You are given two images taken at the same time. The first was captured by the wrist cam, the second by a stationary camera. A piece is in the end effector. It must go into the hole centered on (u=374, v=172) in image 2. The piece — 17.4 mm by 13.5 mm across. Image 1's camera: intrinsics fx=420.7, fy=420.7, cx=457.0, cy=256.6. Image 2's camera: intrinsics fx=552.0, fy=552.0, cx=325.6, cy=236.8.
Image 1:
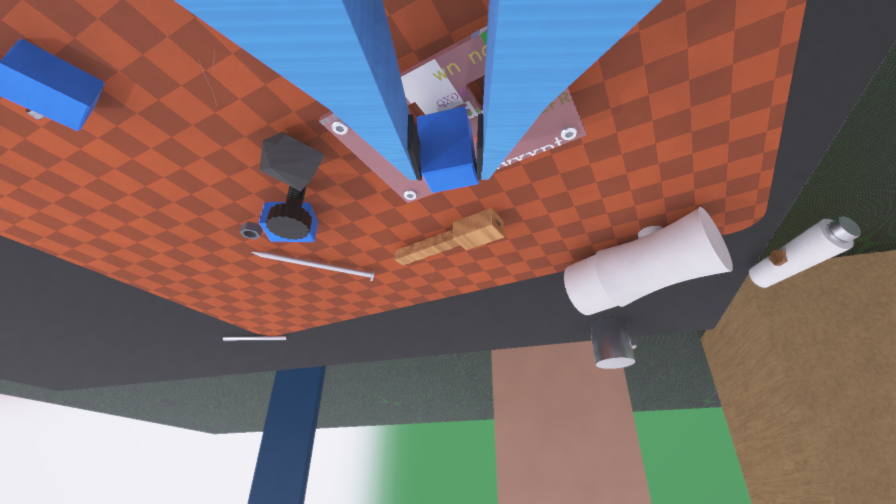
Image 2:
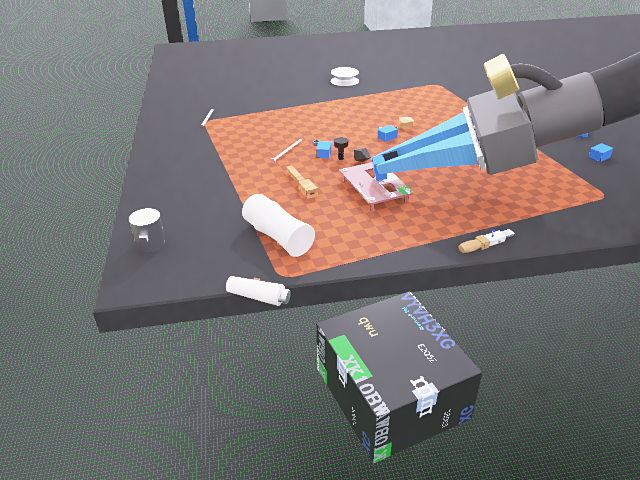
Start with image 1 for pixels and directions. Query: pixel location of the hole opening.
(404, 130)
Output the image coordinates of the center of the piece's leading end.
(445, 122)
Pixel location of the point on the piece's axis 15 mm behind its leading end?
(448, 157)
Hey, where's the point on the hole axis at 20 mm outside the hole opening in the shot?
(401, 170)
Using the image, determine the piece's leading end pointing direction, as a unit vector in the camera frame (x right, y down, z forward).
[-0.10, -0.93, 0.35]
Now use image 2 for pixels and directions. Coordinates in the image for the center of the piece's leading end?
(380, 176)
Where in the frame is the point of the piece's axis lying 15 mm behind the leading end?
(379, 166)
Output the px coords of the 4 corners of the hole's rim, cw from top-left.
(364, 170), (377, 167), (385, 175), (372, 178)
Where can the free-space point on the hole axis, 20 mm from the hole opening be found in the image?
(375, 158)
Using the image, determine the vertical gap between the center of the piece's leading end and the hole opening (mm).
4.0
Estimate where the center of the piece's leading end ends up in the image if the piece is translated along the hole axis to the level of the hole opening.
(380, 179)
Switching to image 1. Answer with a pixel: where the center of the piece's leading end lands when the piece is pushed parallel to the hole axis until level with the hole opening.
(445, 114)
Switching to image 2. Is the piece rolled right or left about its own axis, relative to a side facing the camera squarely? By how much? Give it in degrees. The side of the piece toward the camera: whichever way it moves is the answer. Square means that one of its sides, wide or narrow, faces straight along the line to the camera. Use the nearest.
Can't tell exactly from this view: probably between 4° left and 28° right. A closer look or another angle would help.
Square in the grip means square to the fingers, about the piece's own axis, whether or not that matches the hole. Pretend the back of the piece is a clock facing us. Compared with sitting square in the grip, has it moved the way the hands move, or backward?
It has moved backward, 10°.
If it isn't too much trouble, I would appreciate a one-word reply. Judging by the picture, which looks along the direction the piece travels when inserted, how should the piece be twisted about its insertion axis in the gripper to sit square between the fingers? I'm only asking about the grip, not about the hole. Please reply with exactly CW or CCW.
CW
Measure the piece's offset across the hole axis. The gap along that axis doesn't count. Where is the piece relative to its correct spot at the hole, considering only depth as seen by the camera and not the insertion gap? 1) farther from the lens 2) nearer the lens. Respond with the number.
2
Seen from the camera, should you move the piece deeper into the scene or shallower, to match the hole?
Deeper
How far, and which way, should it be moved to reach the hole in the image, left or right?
7.6 mm left
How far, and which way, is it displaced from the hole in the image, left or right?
7.6 mm right
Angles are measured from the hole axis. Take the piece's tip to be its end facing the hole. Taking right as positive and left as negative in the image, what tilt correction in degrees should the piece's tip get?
-10°
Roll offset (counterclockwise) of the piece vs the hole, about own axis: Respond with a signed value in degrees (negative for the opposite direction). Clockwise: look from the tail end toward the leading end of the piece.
-18
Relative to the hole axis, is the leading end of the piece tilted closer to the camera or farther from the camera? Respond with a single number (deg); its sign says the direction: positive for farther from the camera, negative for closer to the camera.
6
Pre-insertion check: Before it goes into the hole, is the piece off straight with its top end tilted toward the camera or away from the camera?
Its top end is tilted 6° toward the camera.
